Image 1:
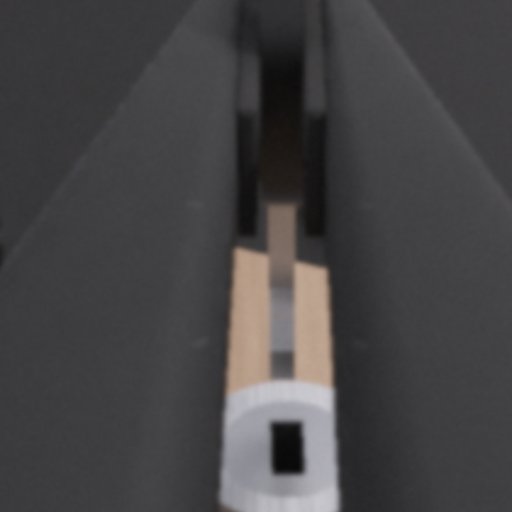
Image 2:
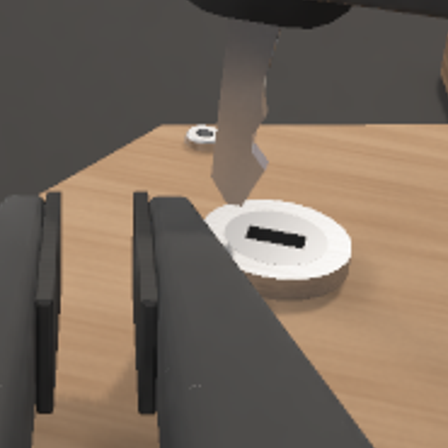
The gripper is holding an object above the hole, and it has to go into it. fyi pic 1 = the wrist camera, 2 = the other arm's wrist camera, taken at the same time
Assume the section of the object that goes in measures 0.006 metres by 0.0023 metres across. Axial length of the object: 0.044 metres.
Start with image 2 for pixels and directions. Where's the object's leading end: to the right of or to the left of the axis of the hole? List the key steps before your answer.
Bottom at (236, 200), hole at (276, 237)
Gap along the axis ≈ 4.0 mm
Pushed straight in, it lands at (232, 230)
Its miss has a component of 44.2 px to the left
Scale that way ≈ 8.7 px/mm
Offset = 44.2 / 8.7 = 5.1 mm
Final answer: Left
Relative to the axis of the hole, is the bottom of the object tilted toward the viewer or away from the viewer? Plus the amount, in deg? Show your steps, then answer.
Bottom at (236, 200)
20 mm back along its center line: (256, 39)
If it were straight, that would be at (256, 39)
The difference has a component of 0.0 px away from the viewer
At about 3.56 px/mm, that's 0.0 / 3.56 = 0.0 mm
Its upper end leans asin(0.0 / 20) = 0° that way
Final answer: 0°
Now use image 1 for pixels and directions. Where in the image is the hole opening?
(287, 447)
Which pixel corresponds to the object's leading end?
(282, 373)
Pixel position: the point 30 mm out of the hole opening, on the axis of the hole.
(288, 166)
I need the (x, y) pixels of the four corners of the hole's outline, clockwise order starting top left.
(269, 421), (303, 420), (306, 475), (271, 475)
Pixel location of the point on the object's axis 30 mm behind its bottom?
(282, 92)
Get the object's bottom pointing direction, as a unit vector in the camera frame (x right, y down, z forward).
[0.00, 0.91, 0.41]
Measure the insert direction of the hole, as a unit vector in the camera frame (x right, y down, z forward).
[0.00, 0.91, 0.41]
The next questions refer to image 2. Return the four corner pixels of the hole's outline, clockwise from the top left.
(249, 225), (306, 236), (303, 249), (245, 238)
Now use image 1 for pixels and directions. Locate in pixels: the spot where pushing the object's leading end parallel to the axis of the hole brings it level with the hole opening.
(282, 408)
